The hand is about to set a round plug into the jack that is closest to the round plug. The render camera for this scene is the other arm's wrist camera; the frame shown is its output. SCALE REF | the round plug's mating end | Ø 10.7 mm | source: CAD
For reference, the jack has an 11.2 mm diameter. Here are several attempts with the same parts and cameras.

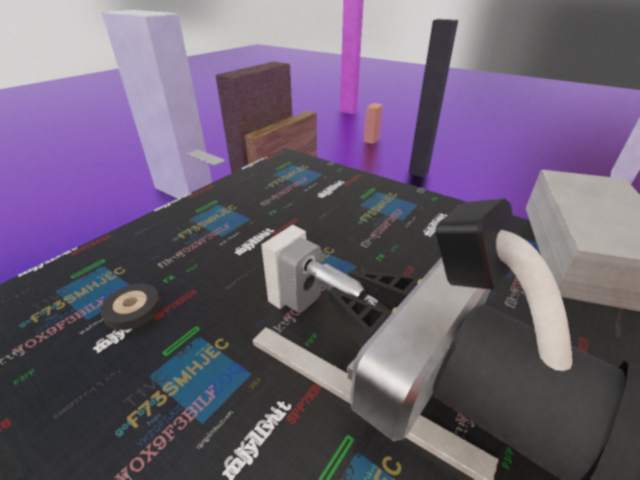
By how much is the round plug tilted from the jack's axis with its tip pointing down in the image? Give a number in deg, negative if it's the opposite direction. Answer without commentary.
-2
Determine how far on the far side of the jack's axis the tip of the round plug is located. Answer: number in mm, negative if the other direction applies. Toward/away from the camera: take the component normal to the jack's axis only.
0
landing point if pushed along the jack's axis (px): [308, 264]
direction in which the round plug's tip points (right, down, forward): [-0.73, -0.39, 0.57]
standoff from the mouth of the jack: 2 mm

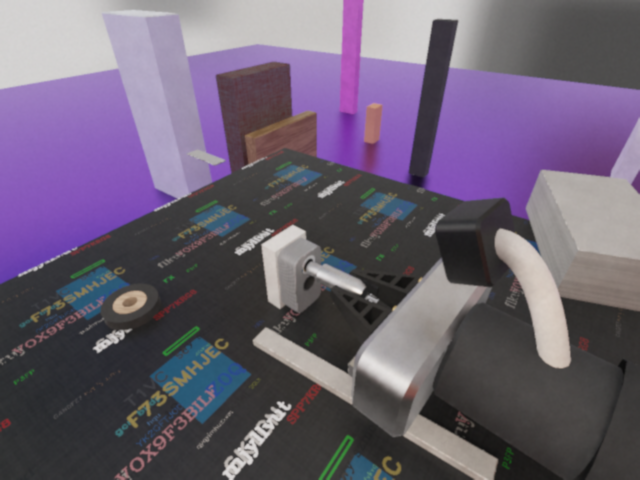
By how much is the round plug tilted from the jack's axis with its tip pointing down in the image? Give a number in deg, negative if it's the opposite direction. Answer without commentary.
3
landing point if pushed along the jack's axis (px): [307, 266]
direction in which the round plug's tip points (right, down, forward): [-0.80, -0.34, 0.50]
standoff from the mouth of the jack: 1 mm

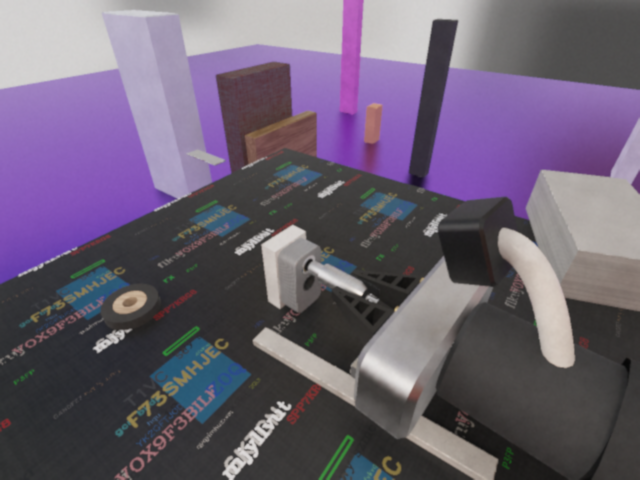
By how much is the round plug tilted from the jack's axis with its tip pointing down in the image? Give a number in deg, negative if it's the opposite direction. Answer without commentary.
0
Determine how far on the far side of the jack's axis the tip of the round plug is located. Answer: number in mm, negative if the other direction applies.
0
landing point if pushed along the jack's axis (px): [308, 264]
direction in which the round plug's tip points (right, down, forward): [-0.77, -0.38, 0.51]
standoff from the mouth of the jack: 2 mm

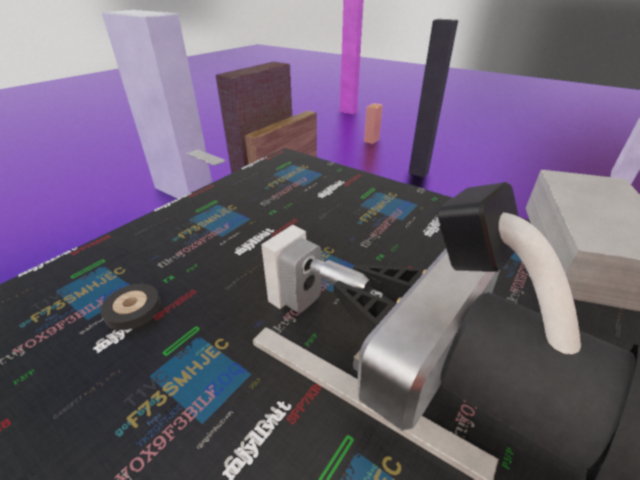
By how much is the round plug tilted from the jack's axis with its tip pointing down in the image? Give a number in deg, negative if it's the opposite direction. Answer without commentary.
4
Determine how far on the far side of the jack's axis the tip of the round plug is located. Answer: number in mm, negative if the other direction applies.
2
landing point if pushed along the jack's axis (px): [310, 262]
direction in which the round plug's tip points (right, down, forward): [-0.76, -0.28, 0.59]
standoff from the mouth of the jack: 3 mm

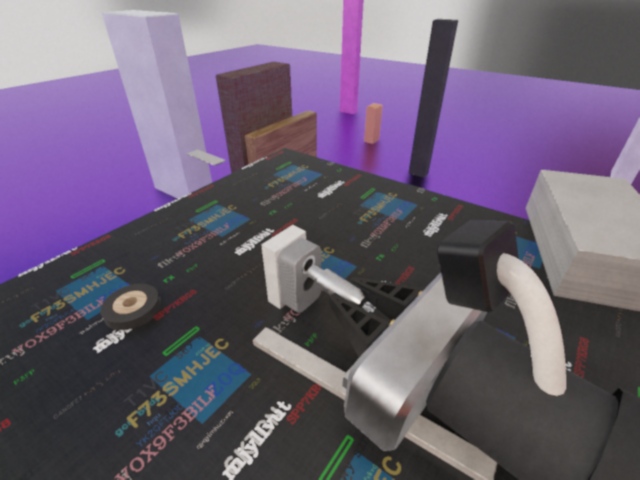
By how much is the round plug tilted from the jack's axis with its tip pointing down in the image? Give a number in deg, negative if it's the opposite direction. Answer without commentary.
-4
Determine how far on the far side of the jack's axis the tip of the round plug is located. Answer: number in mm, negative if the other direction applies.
1
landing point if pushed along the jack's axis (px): [307, 268]
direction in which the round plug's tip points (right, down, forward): [-0.74, -0.44, 0.51]
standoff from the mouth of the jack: 3 mm

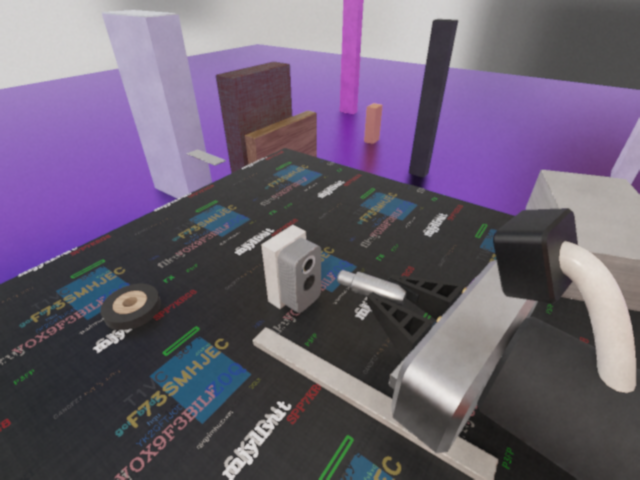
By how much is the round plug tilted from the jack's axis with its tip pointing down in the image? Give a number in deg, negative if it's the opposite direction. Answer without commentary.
9
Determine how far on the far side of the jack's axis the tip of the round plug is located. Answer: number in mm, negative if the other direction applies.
3
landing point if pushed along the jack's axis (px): [312, 261]
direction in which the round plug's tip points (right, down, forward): [-0.88, -0.27, 0.40]
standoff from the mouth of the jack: 28 mm

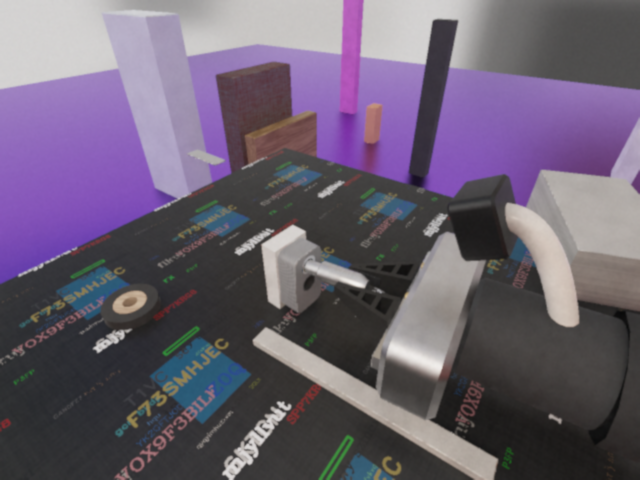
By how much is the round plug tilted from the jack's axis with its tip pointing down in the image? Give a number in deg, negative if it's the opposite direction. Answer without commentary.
8
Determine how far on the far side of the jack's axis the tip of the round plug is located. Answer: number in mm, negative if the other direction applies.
-4
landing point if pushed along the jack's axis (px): [305, 264]
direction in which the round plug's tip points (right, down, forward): [-0.87, -0.28, 0.41]
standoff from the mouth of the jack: 1 mm

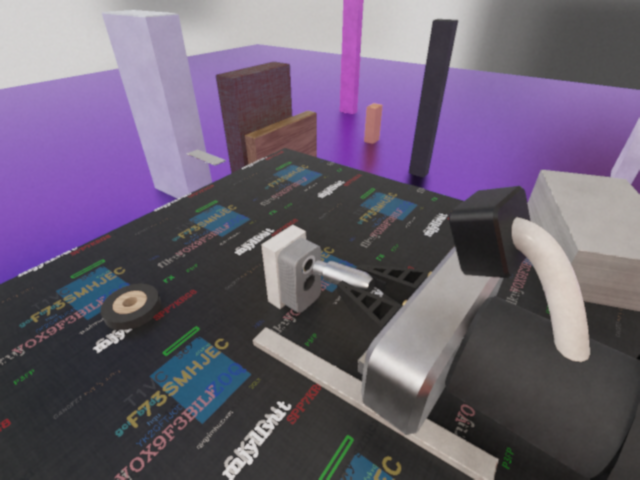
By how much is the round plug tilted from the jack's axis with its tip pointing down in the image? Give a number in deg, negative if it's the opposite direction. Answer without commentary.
7
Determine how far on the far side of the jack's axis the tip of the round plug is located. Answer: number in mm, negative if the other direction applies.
0
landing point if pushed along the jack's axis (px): [309, 262]
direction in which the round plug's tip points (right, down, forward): [-0.77, -0.23, 0.60]
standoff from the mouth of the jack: 7 mm
